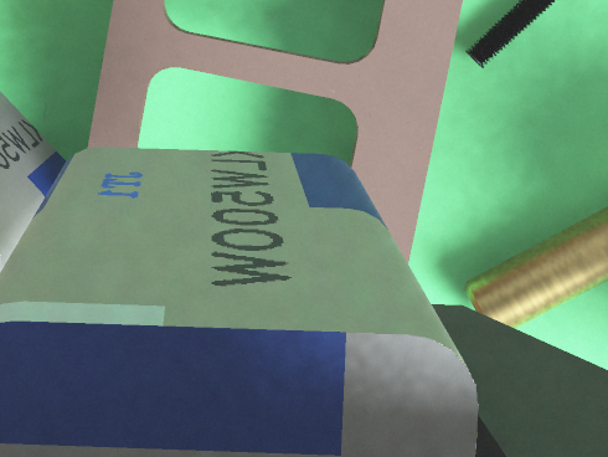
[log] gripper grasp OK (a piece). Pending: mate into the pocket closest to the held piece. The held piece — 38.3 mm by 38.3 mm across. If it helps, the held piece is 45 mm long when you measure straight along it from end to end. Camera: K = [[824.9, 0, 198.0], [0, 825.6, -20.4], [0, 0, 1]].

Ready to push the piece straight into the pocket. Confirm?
Not yet. Tilt the piece's back end 6° left, pivoting on its leading end. Turn it 9° clockwise, as seen from its back end. Then guide it straight in.
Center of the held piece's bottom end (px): [206, 298]
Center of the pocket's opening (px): [235, 187]
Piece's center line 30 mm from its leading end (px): [204, 449]
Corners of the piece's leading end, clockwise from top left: [58, 145], [363, 155], [350, 447], [53, 437]
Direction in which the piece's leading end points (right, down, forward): [0.01, -0.07, 1.00]
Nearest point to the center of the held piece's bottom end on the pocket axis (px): [208, 299]
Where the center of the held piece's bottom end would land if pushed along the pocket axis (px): [234, 187]
